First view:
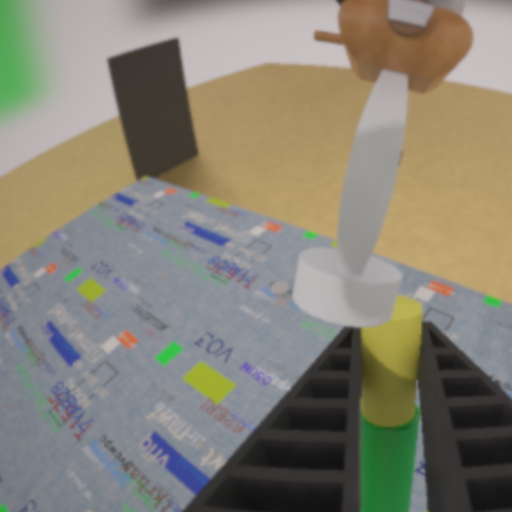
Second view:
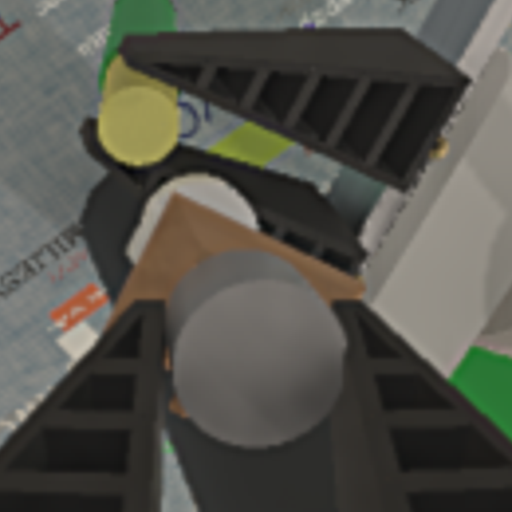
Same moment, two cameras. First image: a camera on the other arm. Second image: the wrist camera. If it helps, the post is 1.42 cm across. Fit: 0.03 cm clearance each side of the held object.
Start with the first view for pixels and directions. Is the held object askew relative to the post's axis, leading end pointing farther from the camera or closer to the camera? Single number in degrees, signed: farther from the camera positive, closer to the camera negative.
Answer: -2.8

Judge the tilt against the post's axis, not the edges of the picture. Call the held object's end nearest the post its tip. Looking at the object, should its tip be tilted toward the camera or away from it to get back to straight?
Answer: away

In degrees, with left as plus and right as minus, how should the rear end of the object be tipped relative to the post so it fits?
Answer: +12.2°

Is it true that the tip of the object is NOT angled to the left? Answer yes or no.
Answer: no

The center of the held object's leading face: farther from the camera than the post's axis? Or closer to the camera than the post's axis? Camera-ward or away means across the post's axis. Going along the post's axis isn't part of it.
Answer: Closer

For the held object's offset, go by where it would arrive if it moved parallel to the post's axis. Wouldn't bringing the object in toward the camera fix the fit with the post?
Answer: No
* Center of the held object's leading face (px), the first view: (342, 304)
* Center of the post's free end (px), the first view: (392, 306)
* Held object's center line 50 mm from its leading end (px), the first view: (402, 40)
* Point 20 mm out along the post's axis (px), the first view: (394, 222)
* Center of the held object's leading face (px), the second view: (196, 229)
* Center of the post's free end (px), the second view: (138, 126)
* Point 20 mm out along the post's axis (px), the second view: (137, 165)
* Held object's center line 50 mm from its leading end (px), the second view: (236, 313)
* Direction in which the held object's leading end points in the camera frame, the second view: [-0.10, -0.21, 0.97]
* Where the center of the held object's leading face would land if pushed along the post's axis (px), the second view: (194, 213)
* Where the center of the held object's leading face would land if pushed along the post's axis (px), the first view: (343, 339)
